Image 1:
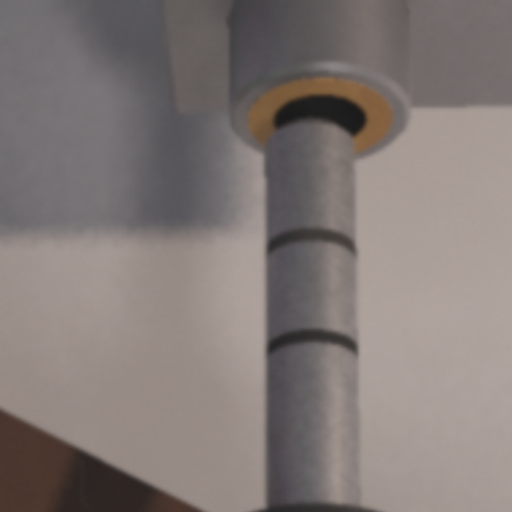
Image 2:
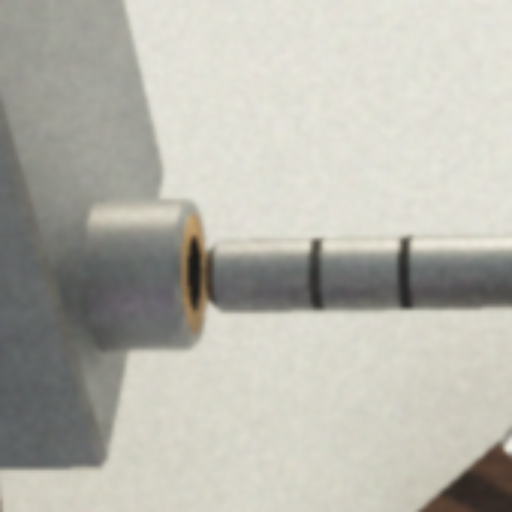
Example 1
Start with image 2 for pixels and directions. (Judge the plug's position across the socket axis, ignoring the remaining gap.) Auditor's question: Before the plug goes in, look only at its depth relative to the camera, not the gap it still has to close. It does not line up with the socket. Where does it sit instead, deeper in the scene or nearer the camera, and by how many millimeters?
Nearer the camera, 0.8 mm
